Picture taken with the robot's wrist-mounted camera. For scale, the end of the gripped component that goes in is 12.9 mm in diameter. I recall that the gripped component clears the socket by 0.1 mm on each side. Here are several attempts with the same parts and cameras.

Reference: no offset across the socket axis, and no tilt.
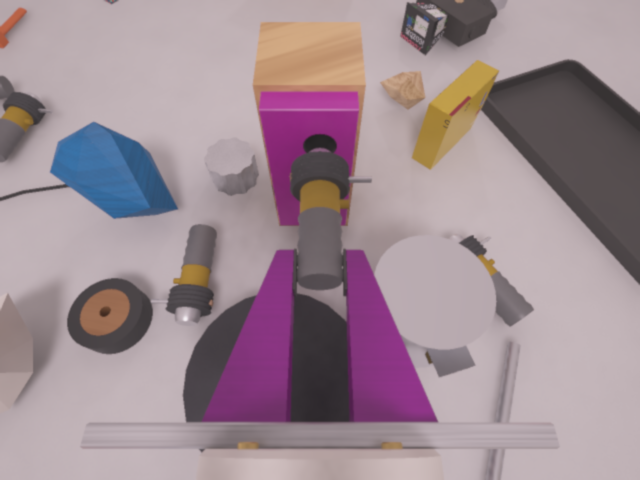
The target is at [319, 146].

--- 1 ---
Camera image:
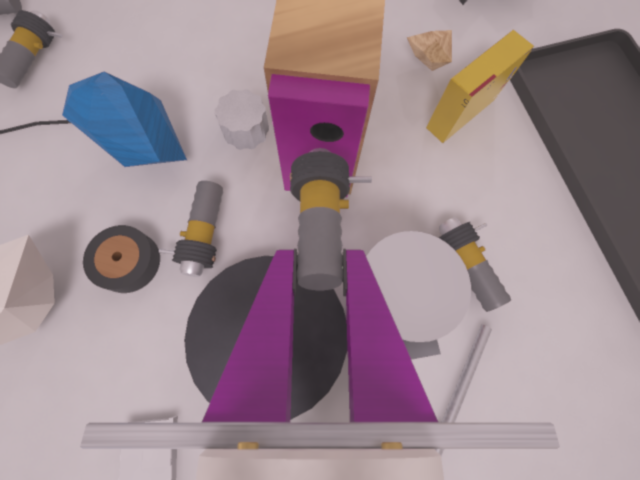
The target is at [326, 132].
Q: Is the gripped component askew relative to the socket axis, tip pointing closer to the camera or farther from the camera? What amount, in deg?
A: 12° farther

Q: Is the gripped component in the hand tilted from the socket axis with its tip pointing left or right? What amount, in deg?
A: 6° left

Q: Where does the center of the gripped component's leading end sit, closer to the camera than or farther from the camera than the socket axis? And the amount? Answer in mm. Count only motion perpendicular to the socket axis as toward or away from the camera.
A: 0 mm

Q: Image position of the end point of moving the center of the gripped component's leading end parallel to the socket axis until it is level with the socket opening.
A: [323, 132]

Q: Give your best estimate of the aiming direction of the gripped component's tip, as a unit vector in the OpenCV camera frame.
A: [0.00, -0.88, 0.48]

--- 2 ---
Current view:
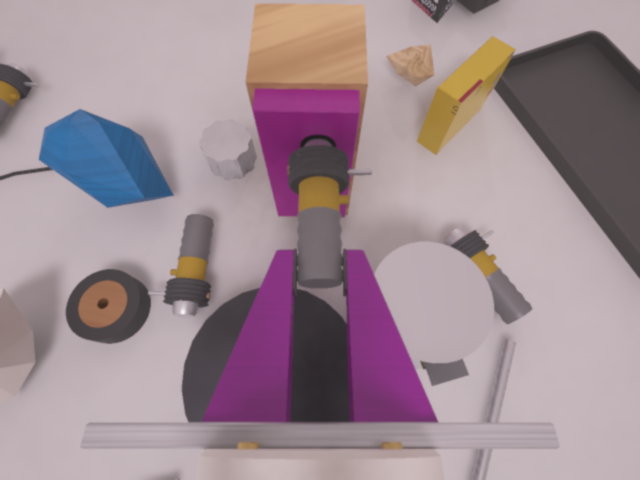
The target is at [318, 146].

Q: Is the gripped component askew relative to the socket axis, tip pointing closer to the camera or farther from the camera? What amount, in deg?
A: 2° closer

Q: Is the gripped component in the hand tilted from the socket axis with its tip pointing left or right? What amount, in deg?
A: 2° left

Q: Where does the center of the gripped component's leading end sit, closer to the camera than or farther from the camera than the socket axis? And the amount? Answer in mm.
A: 0 mm

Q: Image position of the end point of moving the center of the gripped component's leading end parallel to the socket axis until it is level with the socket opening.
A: [318, 146]

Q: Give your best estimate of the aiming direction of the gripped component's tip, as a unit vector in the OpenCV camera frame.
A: [-0.01, -0.94, 0.35]

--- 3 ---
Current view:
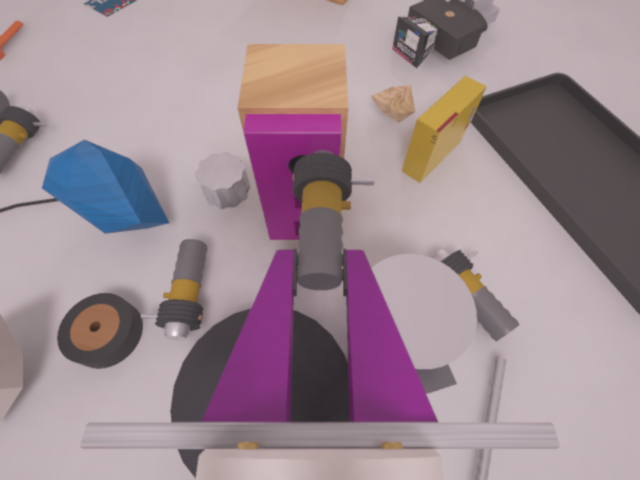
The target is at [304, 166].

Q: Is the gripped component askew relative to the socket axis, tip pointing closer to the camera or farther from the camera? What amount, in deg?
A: 1° farther

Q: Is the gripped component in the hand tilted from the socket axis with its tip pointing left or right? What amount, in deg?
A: 2° right

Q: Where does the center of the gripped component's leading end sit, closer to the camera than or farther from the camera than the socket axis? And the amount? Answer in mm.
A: 5 mm closer

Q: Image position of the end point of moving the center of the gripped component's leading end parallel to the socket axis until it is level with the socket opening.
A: [323, 158]

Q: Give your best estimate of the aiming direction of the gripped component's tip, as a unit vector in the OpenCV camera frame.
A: [0.03, -0.86, 0.50]

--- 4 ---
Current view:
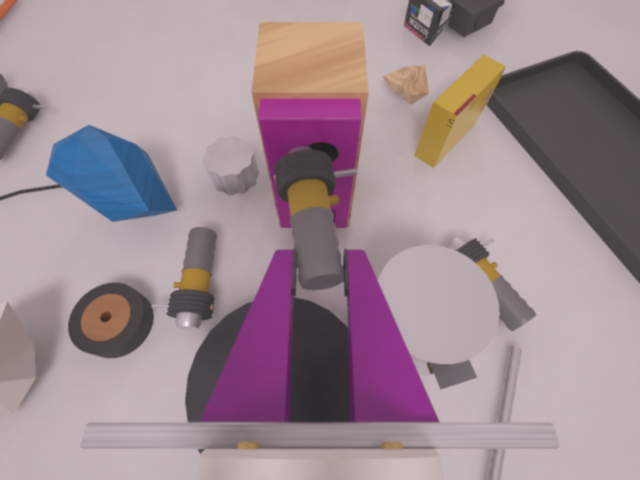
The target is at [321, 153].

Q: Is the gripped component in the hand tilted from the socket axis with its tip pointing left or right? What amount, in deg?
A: 9° left

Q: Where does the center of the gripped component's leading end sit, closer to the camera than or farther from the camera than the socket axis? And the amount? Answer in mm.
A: 0 mm

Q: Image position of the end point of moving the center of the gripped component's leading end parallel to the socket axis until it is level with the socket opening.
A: [301, 152]

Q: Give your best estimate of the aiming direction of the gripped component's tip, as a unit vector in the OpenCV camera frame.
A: [-0.16, -0.89, 0.43]

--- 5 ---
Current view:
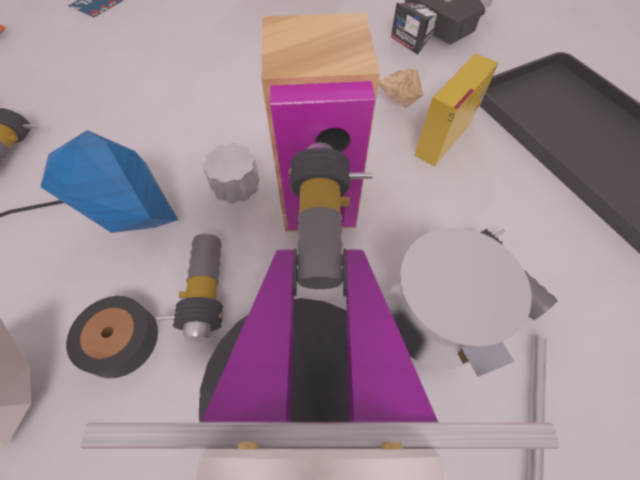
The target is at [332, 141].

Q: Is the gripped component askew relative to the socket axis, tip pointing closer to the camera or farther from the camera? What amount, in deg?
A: 6° closer

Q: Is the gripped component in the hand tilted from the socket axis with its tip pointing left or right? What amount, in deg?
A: 4° right

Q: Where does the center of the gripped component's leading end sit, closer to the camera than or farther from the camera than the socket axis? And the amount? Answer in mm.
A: 2 mm farther

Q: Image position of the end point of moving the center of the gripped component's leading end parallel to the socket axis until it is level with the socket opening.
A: [319, 147]

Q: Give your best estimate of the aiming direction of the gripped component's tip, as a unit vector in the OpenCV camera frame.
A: [0.00, -0.91, 0.41]

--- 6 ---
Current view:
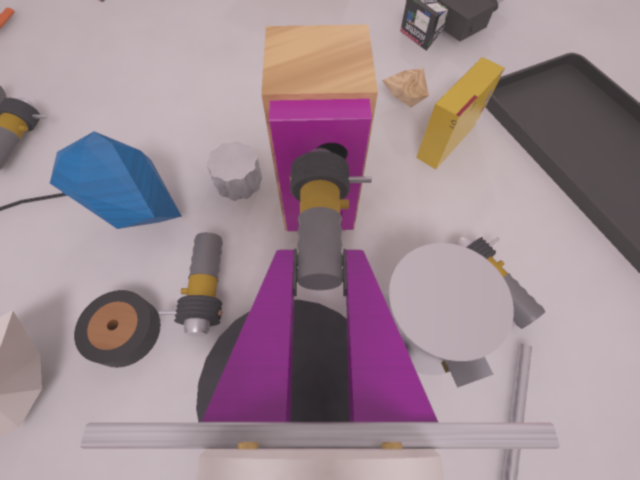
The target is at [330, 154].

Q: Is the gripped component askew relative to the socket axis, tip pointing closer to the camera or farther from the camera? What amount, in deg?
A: 1° farther

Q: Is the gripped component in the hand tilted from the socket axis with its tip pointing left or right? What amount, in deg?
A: 2° right

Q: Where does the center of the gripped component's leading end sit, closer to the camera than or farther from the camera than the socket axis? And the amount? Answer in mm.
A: 1 mm farther

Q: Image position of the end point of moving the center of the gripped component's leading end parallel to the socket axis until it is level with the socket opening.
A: [319, 156]

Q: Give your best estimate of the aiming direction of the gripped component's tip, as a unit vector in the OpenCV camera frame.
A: [0.00, -0.88, 0.48]

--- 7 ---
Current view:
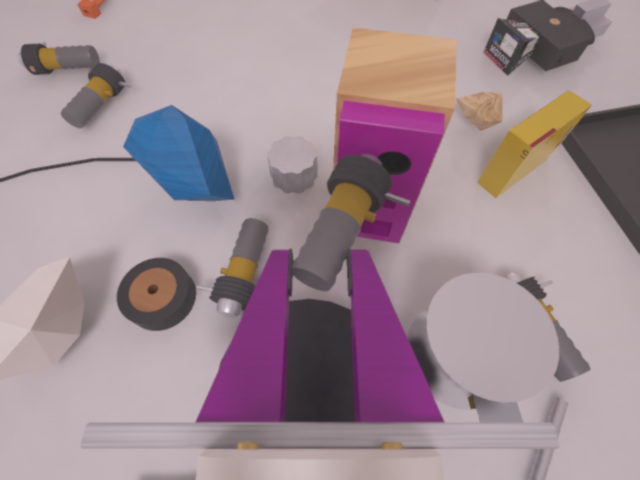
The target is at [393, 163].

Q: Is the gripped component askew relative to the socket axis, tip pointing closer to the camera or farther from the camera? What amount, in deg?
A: 0°

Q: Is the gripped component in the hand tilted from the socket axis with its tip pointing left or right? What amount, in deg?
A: 14° right

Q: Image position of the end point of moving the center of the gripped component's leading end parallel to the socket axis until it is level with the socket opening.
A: [370, 160]

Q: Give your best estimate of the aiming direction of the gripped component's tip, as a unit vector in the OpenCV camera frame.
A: [0.43, -0.80, 0.42]
